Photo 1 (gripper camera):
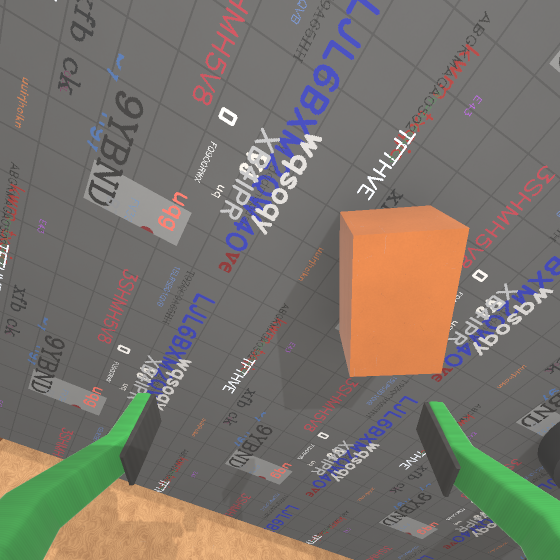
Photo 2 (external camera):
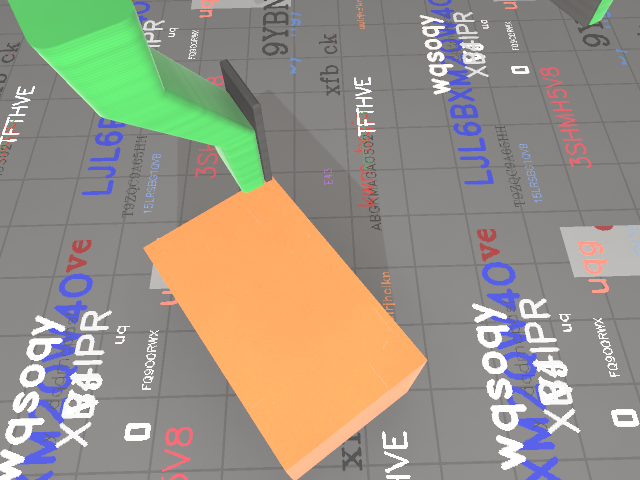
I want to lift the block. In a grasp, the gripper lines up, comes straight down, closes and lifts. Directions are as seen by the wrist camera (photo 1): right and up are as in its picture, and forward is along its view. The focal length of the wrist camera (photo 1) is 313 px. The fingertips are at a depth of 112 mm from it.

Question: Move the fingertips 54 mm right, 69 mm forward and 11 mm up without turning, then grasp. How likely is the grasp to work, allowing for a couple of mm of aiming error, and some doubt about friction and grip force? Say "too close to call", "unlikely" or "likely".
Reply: likely

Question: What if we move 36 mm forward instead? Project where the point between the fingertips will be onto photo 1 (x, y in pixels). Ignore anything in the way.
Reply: (286, 379)

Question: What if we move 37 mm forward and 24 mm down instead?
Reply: (286, 429)

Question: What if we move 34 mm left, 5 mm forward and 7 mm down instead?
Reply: (195, 424)

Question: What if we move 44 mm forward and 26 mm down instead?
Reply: (285, 427)
